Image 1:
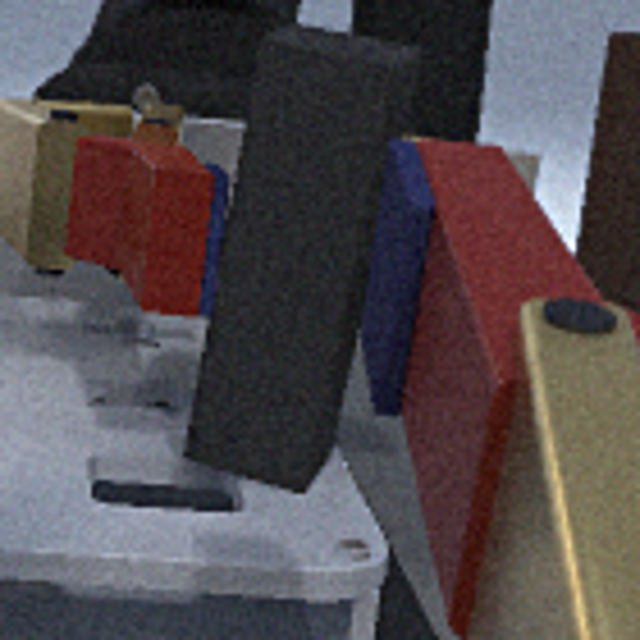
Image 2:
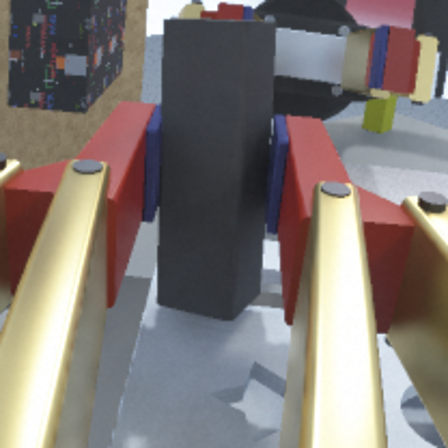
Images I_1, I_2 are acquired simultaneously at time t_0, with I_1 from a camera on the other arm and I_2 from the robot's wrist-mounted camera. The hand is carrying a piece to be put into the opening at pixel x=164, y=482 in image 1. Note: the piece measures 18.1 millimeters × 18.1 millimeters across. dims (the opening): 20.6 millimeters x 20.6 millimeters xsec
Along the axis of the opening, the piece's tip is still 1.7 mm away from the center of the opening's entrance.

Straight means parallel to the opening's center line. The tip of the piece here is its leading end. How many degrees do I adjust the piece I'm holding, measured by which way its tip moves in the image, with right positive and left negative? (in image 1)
5°
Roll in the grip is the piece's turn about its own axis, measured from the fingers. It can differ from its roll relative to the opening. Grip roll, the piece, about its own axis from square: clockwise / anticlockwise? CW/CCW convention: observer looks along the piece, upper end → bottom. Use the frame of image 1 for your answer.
clockwise
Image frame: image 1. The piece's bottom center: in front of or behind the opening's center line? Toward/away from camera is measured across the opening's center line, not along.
behind
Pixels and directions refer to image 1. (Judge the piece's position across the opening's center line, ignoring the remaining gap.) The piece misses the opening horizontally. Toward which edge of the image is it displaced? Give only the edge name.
right
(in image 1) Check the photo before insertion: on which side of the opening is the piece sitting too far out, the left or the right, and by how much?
The right, 12.6 mm
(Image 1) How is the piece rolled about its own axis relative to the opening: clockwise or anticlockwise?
clockwise
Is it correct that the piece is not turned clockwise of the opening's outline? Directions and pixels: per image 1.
No
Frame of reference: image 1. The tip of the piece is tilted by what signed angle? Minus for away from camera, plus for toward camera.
-6°
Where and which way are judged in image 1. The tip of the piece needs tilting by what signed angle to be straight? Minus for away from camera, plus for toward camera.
+6°
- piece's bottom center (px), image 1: [258, 453]
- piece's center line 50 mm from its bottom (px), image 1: [329, 114]
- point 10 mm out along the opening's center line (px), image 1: [171, 412]
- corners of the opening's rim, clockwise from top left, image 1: [88, 452], [232, 462], [248, 514], [91, 503]
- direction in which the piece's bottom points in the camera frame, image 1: [-0.14, 0.93, 0.35]
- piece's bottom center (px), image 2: [209, 297]
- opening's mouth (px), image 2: [270, 289]
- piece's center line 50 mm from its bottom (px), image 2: [219, 66]
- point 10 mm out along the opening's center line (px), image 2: [276, 251]
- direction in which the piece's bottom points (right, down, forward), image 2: [-0.03, 0.96, 0.27]
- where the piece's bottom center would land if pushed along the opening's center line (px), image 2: [208, 304]
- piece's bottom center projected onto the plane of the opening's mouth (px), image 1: [257, 465]
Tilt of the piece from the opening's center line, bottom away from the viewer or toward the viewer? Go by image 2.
toward
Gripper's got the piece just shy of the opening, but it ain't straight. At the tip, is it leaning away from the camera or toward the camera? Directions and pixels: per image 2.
Toward
